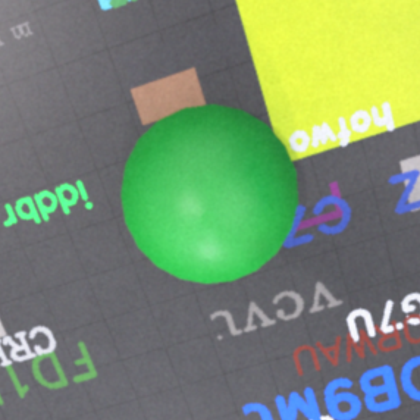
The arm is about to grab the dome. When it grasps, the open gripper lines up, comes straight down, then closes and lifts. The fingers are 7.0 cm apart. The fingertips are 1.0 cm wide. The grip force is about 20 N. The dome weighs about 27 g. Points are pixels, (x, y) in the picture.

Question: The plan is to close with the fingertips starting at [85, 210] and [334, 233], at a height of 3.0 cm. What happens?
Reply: The fingers miss it, and close on air.
